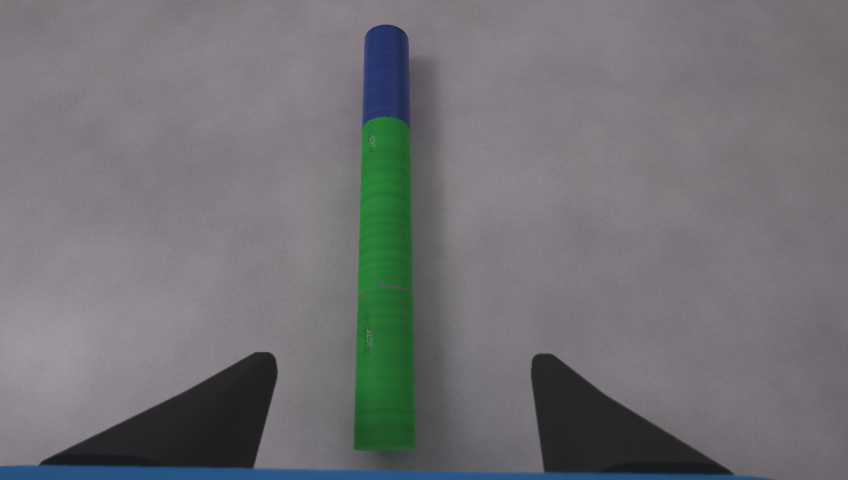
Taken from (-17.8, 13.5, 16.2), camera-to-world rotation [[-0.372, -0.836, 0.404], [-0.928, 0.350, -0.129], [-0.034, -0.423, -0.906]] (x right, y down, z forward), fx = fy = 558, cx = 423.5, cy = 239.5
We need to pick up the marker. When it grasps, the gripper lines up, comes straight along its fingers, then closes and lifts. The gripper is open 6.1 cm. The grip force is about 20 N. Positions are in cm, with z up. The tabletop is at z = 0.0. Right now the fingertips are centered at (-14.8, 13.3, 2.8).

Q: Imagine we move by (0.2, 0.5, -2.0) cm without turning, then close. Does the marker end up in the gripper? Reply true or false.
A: true

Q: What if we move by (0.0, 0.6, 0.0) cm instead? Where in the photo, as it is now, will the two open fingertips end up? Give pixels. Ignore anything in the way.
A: (254, 374) and (509, 376)

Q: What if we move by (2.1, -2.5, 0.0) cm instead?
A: (346, 253) and (580, 253)

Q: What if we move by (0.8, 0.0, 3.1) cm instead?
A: (224, 295) and (535, 295)

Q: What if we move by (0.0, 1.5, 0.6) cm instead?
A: (207, 383) and (476, 385)
